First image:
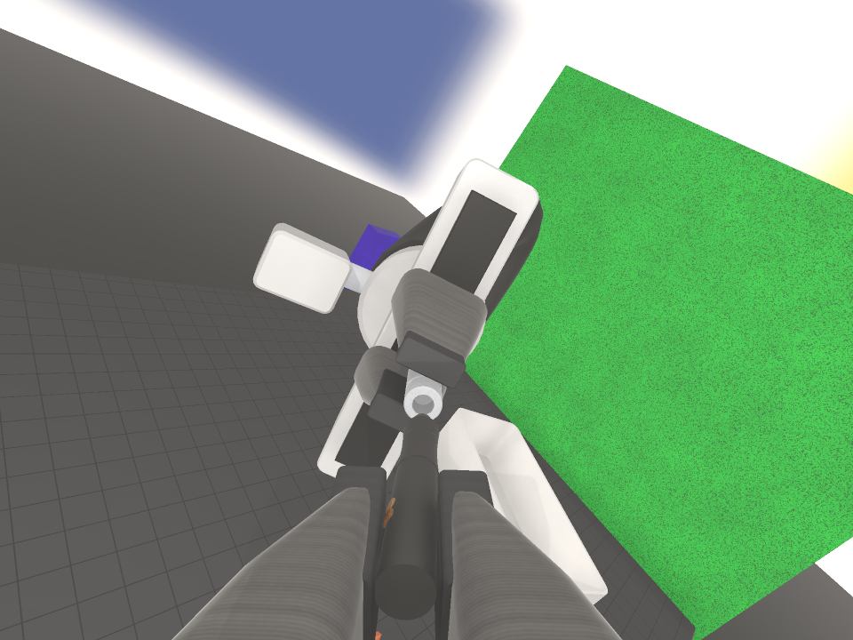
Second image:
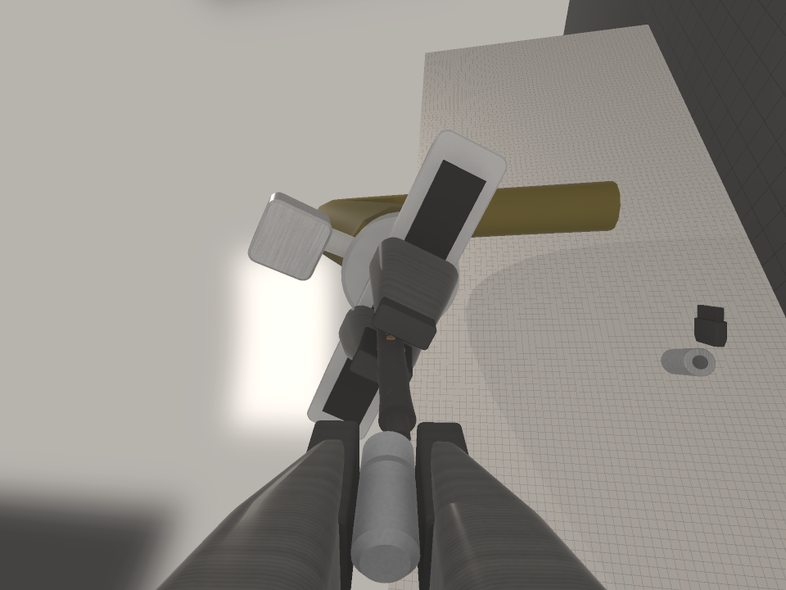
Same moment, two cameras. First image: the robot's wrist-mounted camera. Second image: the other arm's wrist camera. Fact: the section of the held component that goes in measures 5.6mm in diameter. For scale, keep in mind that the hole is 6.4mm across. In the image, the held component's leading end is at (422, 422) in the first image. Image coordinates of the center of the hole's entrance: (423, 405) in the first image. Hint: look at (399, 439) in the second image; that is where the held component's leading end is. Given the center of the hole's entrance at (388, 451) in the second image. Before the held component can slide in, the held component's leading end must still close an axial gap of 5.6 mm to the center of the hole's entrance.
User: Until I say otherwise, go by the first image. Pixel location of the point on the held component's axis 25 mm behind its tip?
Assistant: (417, 466)

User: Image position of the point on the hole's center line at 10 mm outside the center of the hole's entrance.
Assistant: (422, 420)

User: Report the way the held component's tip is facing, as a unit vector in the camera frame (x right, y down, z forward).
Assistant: [0.03, -0.16, 0.99]

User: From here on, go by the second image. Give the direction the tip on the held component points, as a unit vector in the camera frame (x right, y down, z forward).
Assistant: [0.05, 0.36, -0.93]

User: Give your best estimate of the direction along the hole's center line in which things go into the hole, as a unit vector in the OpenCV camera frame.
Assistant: [-0.01, 0.31, -0.95]

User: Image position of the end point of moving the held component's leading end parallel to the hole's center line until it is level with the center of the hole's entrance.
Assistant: (399, 456)

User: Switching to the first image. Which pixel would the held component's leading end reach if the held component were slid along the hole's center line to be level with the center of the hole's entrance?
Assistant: (422, 413)

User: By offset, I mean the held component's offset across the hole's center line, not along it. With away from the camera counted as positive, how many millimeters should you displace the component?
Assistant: -2.7 mm

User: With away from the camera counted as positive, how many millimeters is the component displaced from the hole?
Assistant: 2.7 mm

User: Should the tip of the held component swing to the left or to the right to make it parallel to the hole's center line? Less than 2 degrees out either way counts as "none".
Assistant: none

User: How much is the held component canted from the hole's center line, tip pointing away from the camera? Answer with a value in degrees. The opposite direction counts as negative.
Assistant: 4

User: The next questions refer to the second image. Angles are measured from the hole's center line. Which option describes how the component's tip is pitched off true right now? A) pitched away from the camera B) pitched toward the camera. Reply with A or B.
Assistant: A
